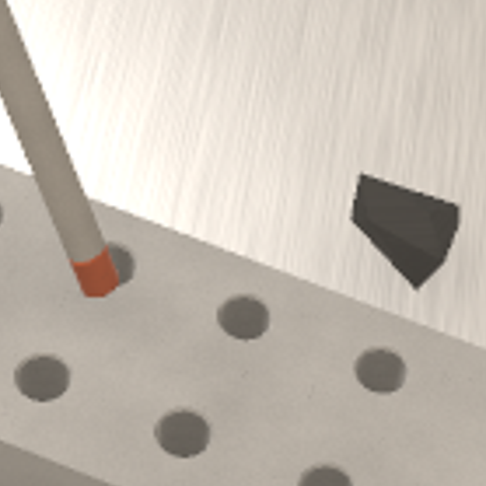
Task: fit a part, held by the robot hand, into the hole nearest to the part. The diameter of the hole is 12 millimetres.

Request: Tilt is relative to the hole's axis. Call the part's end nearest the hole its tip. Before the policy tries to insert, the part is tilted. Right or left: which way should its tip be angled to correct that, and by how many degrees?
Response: Left, 19 degrees
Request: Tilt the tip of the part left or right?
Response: Left
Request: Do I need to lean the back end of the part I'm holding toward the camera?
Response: Yes.
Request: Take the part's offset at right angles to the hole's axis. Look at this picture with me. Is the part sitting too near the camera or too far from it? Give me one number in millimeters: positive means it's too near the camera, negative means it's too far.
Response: +7.7 mm
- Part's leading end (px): (101, 287)
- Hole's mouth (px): (110, 264)
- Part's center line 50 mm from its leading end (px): (33, 122)
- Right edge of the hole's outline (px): (135, 265)
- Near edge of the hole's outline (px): (109, 285)
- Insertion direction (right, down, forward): [-0.14, 0.66, 0.74]
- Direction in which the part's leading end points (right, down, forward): [0.21, 0.79, 0.58]
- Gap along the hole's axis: 1.6 mm
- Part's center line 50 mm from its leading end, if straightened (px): (108, 153)
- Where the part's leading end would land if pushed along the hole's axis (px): (101, 291)
